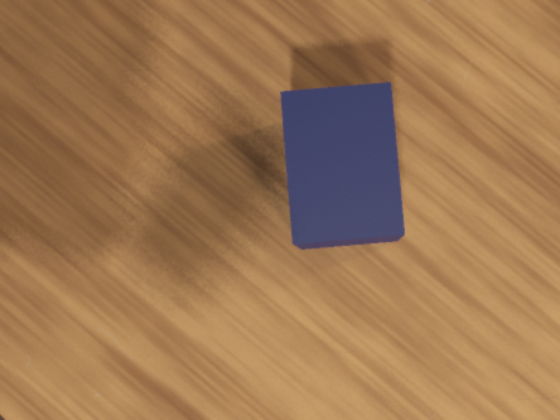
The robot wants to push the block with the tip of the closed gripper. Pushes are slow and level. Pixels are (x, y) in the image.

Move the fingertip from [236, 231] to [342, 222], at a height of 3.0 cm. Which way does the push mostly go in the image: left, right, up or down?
right

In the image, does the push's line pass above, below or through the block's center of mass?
Below it

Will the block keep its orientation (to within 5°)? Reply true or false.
false
